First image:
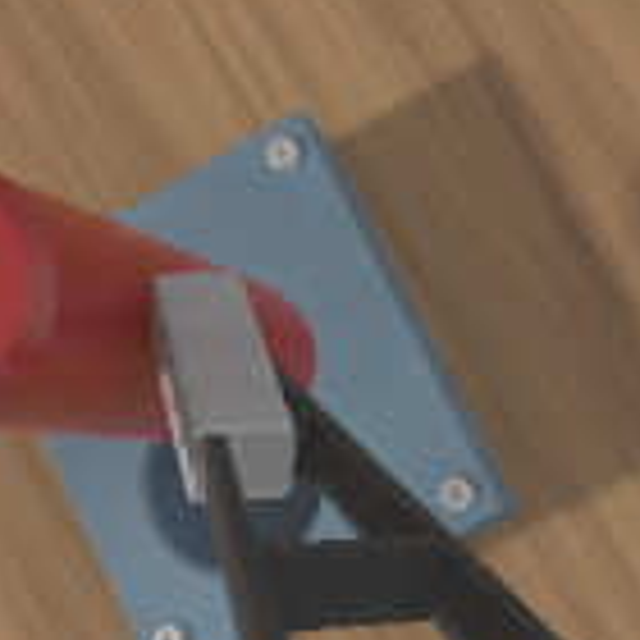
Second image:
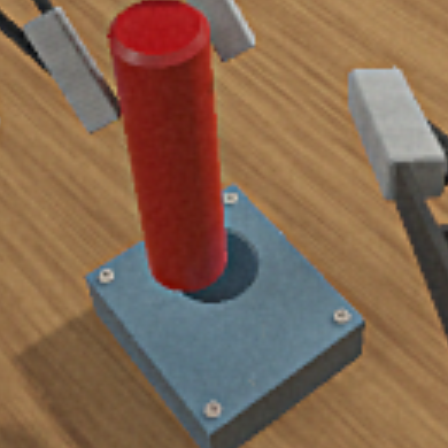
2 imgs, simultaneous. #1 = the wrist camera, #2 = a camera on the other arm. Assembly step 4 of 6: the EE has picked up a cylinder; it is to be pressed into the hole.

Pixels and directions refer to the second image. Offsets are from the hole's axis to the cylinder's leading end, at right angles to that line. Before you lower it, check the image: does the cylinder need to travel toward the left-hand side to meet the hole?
No
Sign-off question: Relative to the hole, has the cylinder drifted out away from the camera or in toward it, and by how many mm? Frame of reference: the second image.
In toward the camera, 16.0 mm
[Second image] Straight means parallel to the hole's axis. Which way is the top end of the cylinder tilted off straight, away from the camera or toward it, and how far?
Away from the camera, 2 degrees
